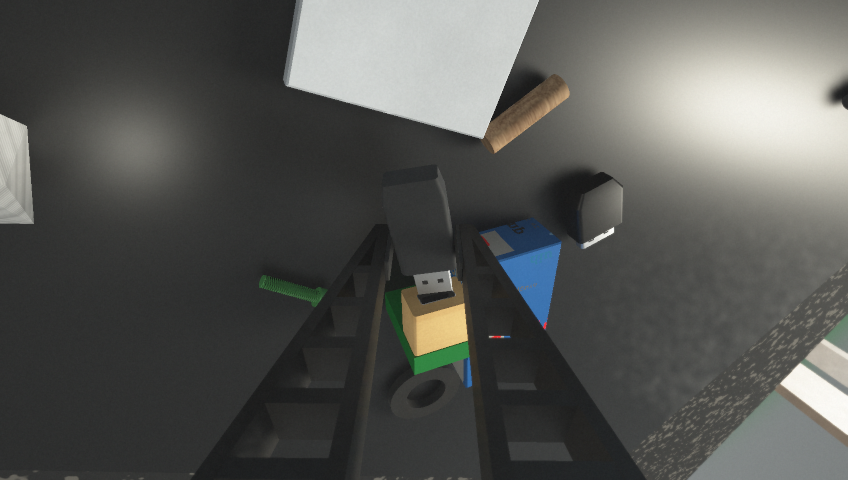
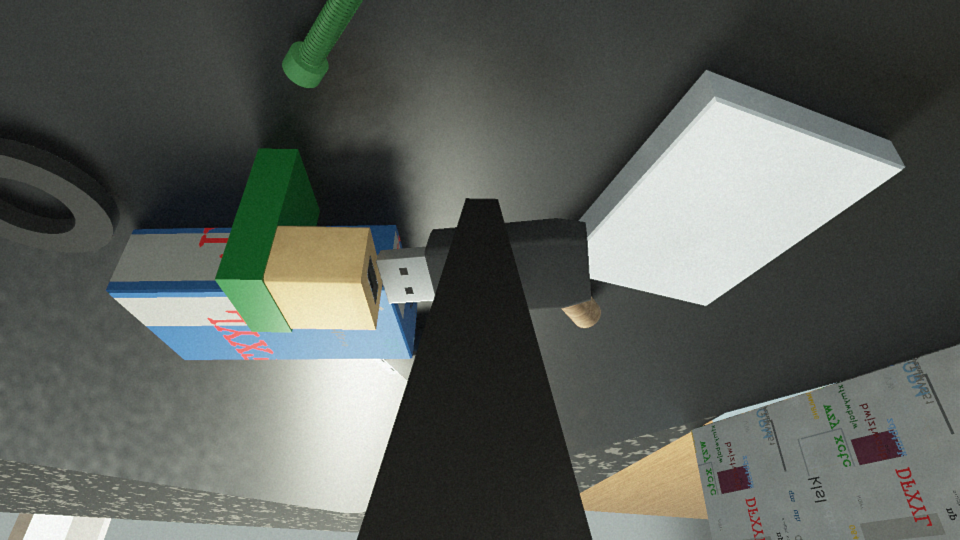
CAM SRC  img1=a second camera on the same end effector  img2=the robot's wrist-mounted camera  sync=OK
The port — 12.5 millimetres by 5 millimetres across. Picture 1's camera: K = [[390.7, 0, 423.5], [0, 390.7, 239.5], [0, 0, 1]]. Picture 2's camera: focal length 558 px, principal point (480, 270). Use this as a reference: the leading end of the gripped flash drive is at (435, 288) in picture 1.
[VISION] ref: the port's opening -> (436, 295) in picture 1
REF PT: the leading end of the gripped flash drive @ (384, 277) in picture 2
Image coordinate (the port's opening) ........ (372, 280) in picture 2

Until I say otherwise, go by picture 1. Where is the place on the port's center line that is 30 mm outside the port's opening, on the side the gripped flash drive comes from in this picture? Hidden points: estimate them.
(437, 223)
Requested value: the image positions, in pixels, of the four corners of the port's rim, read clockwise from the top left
(417, 295), (449, 286), (455, 295), (422, 304)
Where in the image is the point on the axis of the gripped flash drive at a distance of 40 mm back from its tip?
(413, 192)
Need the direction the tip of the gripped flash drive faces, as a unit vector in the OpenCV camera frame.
[0.17, 0.77, 0.62]
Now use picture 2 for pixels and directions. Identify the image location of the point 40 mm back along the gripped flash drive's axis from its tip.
(561, 263)
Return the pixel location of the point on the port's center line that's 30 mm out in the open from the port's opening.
(505, 283)
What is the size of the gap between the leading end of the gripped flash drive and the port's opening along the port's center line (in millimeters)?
3 mm
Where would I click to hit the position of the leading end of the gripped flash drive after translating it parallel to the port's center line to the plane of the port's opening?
(373, 277)
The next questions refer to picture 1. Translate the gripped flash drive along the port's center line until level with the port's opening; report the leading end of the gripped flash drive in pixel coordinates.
(435, 293)
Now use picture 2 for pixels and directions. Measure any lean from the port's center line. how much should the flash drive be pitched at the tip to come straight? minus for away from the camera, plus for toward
+10°
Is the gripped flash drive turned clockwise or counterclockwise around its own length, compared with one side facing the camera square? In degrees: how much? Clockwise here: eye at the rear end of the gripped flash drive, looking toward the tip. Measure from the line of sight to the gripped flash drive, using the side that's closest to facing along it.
counterclockwise, 34 degrees
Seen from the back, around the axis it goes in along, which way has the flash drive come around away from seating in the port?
Clockwise
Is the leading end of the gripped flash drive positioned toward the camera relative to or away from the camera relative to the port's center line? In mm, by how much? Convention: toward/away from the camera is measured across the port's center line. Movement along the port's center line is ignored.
0 mm
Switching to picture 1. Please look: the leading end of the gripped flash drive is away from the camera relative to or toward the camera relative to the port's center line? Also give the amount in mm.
away, 1 mm
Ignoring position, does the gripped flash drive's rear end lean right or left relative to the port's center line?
left
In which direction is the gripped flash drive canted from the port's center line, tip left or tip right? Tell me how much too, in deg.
right, 10 degrees
